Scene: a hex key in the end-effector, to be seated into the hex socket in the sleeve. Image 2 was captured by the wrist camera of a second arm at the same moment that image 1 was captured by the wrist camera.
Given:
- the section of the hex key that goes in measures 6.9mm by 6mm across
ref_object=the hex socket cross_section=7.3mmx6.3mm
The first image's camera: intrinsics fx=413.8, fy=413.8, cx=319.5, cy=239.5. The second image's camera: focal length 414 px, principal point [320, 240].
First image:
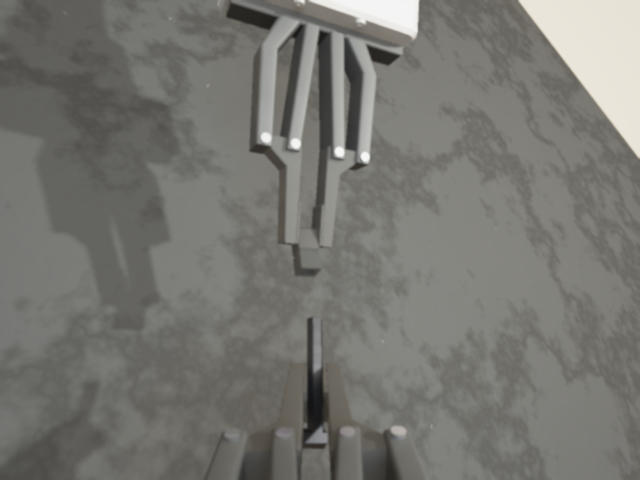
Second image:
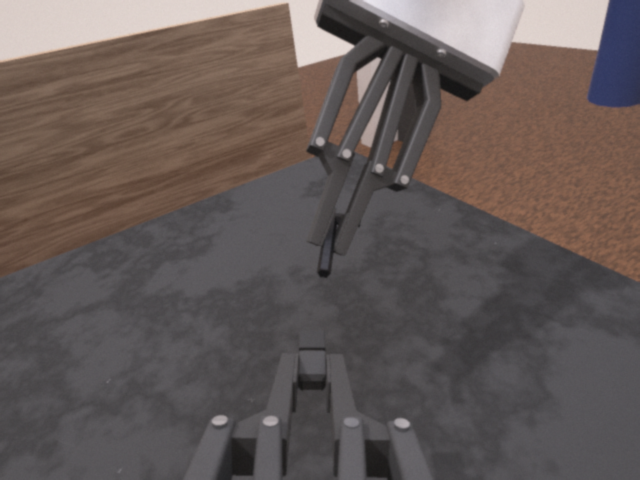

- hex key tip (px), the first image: [314, 318]
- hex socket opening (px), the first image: [308, 272]
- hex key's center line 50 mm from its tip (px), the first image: [315, 447]
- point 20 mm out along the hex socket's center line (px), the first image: [313, 310]
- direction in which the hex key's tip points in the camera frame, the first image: [-0.01, -0.86, 0.51]
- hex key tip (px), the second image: [323, 273]
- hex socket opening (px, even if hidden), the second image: [311, 337]
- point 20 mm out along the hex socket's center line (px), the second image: [311, 304]
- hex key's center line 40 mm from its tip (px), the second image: [330, 225]
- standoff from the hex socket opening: 28.1 mm
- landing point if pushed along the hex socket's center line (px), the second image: [325, 318]
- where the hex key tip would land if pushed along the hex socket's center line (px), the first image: [306, 260]
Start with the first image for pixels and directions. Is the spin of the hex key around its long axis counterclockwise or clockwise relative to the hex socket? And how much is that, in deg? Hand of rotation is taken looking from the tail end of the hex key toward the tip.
counterclockwise, 1 degree
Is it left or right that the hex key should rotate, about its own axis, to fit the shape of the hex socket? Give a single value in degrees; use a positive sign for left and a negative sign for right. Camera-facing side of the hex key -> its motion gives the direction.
-1
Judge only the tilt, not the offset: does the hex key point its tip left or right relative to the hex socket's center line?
right
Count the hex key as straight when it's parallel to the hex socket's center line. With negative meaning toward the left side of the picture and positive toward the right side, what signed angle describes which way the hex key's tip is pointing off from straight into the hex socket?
+7°
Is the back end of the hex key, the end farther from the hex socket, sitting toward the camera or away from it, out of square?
Toward the camera
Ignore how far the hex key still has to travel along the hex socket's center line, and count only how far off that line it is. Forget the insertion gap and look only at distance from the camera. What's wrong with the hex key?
Too close to the camera.
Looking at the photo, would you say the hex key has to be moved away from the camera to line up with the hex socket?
Yes
